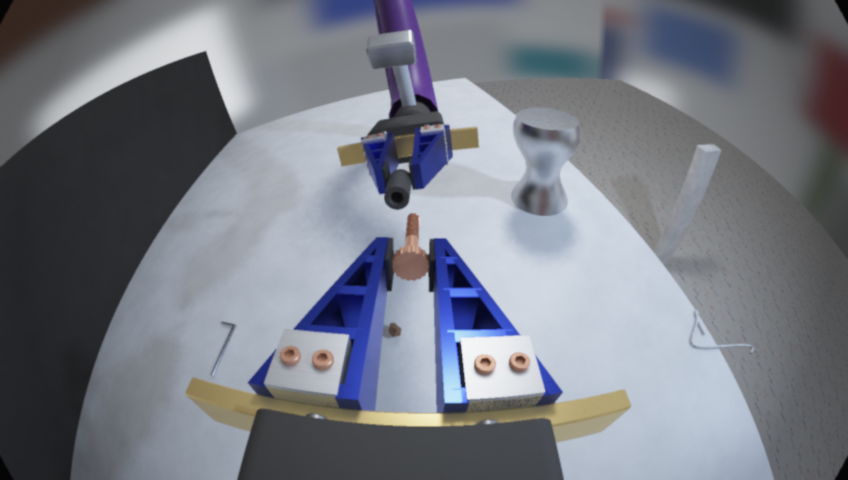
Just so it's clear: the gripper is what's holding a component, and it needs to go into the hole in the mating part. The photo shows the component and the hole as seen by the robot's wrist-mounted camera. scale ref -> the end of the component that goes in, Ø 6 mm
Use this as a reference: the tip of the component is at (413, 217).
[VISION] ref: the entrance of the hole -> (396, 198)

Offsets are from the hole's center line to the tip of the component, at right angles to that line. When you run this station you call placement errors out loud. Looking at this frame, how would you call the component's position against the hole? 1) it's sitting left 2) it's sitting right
2
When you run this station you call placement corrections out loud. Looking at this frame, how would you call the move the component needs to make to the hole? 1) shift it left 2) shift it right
1
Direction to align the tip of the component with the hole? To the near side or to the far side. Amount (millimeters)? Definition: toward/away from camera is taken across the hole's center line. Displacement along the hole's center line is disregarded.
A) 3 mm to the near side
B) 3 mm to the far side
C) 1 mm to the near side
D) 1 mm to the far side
A
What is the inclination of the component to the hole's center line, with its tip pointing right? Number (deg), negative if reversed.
-1
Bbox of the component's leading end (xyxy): [407, 212, 419, 223]
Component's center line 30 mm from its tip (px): (411, 255)
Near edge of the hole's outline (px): (397, 192)
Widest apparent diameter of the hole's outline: 13 px
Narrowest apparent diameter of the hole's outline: 11 px
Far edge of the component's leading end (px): (412, 222)
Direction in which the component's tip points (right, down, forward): [0.00, -0.56, 0.83]
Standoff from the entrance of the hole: 12 mm
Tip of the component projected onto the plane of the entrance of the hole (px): (414, 205)
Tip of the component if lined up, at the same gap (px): (394, 209)
